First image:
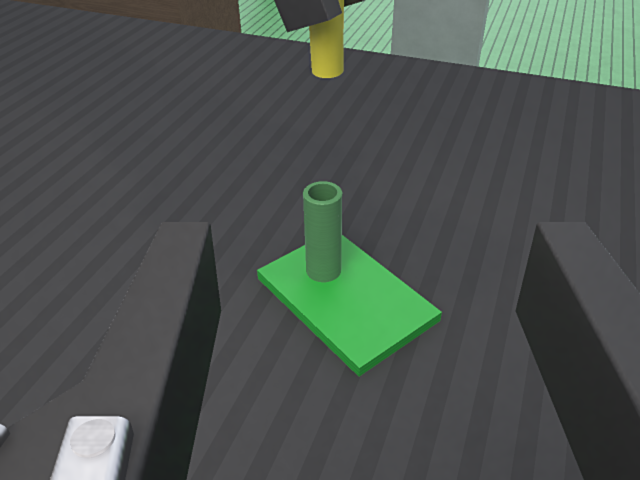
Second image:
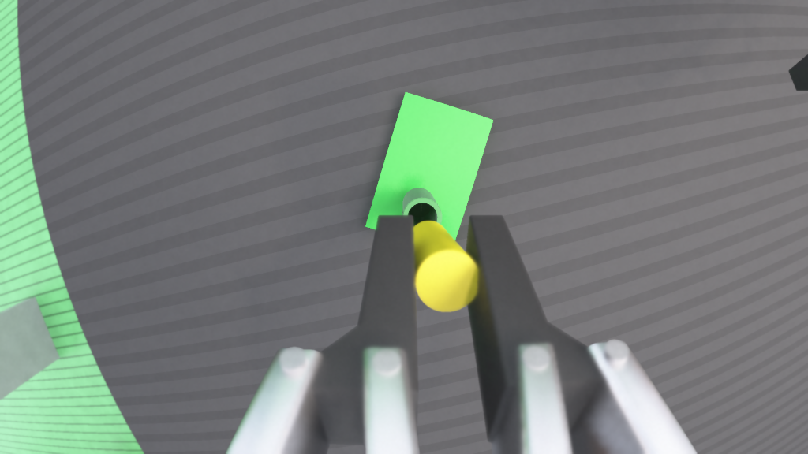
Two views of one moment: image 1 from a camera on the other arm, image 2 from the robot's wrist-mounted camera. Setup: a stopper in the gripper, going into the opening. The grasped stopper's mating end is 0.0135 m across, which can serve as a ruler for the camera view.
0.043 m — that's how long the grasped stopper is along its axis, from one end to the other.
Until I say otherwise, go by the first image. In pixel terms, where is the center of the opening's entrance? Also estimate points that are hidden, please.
(322, 192)
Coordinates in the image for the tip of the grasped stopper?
(327, 70)
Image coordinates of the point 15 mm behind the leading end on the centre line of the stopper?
(326, 34)
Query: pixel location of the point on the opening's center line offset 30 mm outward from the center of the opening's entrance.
(321, 136)
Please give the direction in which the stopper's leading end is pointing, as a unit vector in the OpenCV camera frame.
[0.04, 0.73, 0.68]
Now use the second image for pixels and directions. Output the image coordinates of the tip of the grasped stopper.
(428, 240)
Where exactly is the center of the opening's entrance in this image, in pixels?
(422, 217)
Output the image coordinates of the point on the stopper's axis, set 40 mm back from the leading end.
(446, 277)
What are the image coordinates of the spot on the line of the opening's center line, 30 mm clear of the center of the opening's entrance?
(425, 229)
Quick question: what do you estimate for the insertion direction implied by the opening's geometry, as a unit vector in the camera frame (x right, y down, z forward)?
[0.00, -0.18, 0.98]
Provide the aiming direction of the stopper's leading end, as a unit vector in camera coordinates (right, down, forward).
[-0.04, -0.18, 0.98]
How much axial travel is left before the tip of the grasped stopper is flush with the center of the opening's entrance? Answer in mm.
61 mm
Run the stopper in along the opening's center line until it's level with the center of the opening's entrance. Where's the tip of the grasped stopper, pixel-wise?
(420, 211)
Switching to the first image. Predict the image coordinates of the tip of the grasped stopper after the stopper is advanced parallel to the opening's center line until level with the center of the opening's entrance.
(328, 193)
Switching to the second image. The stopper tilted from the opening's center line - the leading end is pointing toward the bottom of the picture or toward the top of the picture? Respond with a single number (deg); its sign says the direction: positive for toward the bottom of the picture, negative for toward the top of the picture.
0
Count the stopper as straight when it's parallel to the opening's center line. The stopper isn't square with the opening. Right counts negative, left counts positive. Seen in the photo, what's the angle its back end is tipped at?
-3°
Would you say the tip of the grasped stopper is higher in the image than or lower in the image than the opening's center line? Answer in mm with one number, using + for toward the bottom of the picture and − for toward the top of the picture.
-3
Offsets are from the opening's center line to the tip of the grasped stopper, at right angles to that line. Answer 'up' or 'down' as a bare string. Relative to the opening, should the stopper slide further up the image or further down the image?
down
